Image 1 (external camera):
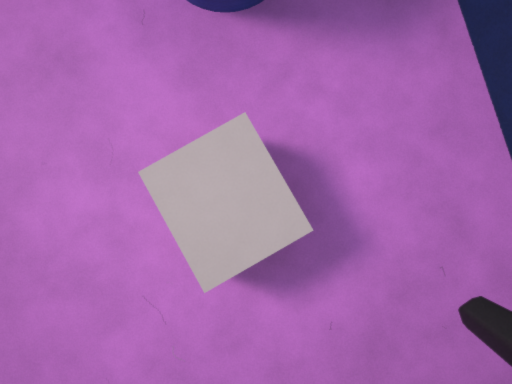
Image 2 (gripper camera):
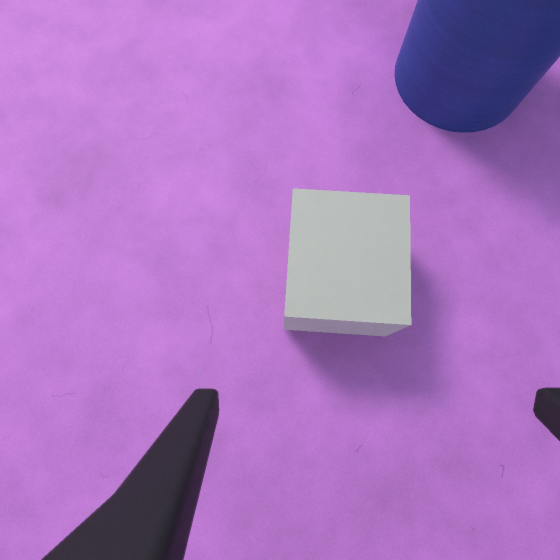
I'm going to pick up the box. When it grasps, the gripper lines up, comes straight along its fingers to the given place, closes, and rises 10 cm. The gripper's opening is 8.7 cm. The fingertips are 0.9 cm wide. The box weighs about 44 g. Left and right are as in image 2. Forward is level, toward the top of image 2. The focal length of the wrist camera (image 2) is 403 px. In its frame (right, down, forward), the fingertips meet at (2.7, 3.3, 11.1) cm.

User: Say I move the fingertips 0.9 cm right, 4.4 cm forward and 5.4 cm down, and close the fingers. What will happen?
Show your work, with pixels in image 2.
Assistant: Open fingertips: (262, 288) and (463, 287)
Their height above the table: 6.0 cm
Way in: clear.
Between the pads: nothing. They close 1.1 cm short of it.
Answer: The fingers miss it, and close on air.

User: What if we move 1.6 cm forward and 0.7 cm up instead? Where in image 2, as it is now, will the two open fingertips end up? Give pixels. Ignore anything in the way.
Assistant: (216, 341) and (541, 340)

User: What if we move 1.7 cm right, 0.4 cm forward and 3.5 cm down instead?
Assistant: (281, 385) and (521, 384)

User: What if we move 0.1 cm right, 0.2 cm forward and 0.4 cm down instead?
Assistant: (226, 392) and (530, 391)

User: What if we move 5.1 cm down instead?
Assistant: (238, 395) and (457, 394)

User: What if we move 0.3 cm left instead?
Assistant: (207, 401) and (522, 400)

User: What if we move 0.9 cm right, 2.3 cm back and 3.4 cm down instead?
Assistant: (256, 464) and (509, 464)

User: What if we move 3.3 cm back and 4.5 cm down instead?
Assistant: (236, 490) and (474, 490)
